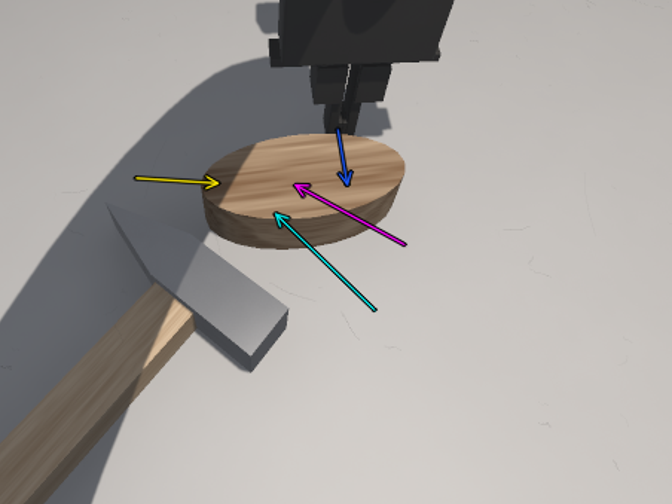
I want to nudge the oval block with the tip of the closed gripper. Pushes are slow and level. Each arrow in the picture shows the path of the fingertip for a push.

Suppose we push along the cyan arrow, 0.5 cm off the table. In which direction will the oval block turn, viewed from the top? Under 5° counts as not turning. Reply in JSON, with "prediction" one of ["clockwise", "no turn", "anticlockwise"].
{"prediction": "clockwise"}
